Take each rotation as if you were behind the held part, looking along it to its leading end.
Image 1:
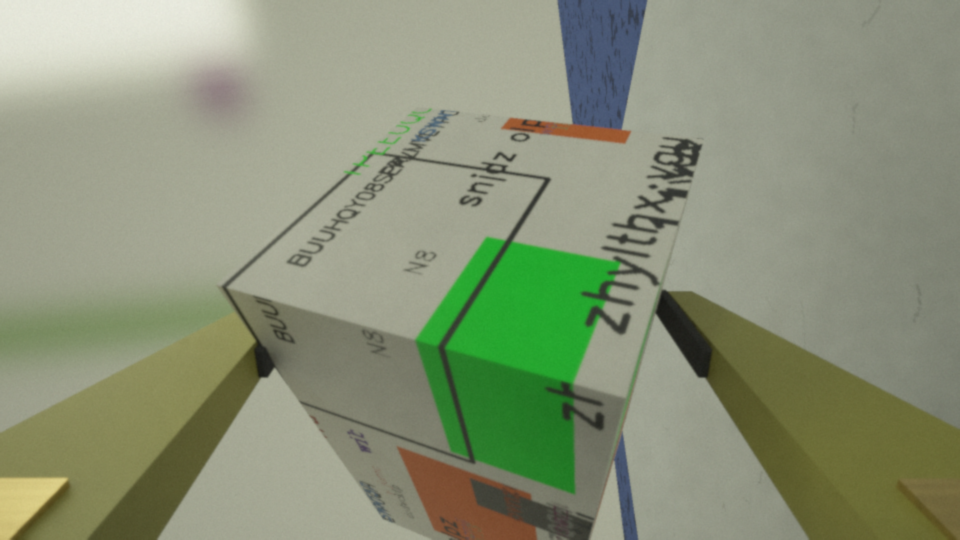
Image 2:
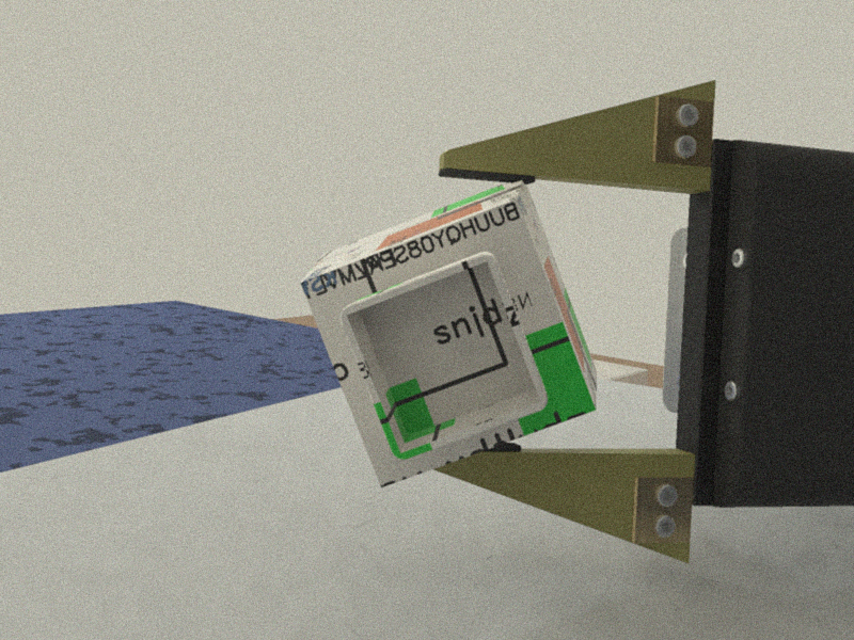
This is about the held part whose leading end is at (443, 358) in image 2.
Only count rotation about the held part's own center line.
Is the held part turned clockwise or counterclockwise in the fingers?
Clockwise
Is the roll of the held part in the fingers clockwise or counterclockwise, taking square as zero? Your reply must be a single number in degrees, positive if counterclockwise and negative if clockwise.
-24
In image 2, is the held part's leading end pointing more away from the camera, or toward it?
Toward
